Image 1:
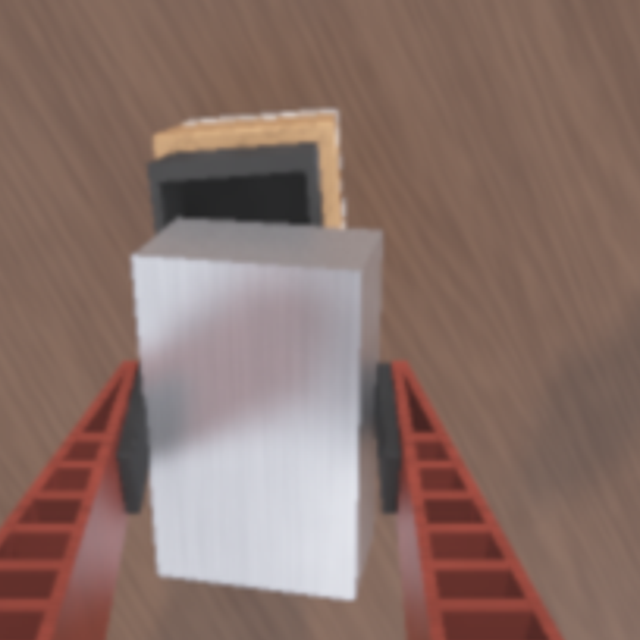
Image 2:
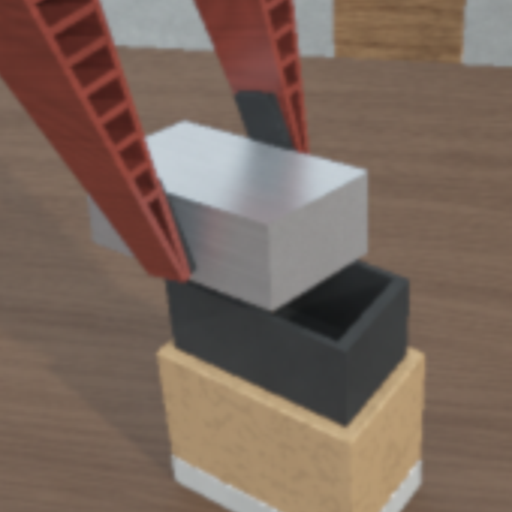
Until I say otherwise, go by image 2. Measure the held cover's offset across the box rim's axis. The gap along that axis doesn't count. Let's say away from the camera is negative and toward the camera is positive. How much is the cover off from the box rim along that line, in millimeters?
-3.0 mm
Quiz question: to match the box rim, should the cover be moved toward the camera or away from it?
Toward it
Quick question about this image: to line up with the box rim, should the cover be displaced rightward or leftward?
It should be displaced rightward.
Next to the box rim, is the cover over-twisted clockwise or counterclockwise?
clockwise
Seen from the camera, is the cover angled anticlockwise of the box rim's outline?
No
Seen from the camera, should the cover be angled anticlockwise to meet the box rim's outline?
Yes
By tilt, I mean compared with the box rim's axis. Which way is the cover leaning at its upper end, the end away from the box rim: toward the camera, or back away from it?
Back away from it
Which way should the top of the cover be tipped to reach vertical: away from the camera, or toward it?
toward
